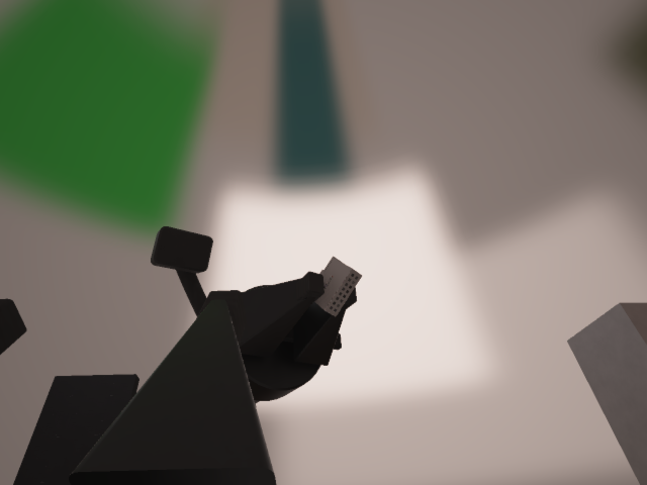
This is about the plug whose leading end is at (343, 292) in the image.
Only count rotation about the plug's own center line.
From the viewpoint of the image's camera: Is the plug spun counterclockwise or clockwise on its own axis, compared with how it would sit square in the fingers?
clockwise
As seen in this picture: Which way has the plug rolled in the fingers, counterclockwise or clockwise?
clockwise
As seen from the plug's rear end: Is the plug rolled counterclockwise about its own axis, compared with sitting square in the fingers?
yes
